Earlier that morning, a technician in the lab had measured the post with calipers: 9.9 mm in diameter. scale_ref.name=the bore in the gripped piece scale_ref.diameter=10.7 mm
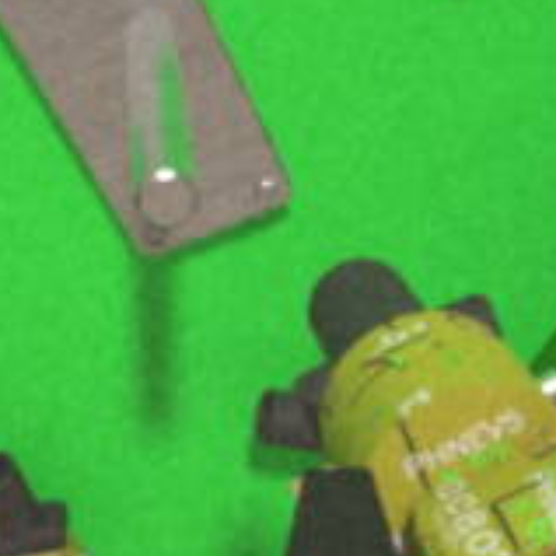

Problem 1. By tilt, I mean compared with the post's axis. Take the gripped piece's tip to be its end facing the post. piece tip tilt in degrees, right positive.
-5
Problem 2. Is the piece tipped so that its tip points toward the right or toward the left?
Its tip points toward the left.
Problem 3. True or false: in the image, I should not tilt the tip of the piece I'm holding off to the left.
True
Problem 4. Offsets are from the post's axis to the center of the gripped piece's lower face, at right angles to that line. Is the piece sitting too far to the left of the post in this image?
No
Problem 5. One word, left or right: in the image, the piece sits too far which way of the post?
right
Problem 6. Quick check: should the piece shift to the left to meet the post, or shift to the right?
It should shift to the left.
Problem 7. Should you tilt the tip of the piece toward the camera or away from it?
toward
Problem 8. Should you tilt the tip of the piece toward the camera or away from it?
toward
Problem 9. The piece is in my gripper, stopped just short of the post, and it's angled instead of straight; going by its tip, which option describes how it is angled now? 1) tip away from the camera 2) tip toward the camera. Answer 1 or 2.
1
